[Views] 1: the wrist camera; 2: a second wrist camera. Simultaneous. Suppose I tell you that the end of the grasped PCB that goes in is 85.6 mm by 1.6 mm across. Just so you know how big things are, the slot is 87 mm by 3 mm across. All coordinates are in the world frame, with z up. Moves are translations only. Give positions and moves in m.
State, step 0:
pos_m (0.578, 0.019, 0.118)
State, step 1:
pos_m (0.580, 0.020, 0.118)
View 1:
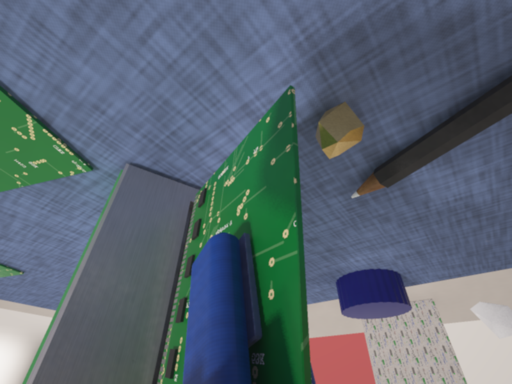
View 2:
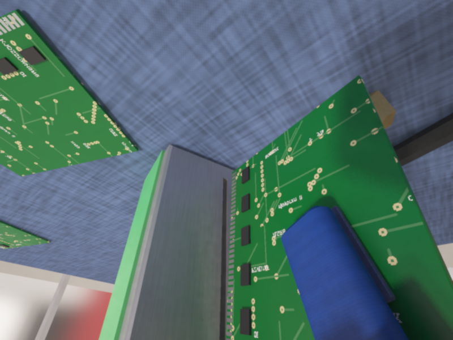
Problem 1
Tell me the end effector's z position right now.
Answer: 0.118
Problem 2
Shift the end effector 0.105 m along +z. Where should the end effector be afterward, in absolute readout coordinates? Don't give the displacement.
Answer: (0.580, 0.020, 0.223)
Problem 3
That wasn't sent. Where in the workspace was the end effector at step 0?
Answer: (0.578, 0.019, 0.118)
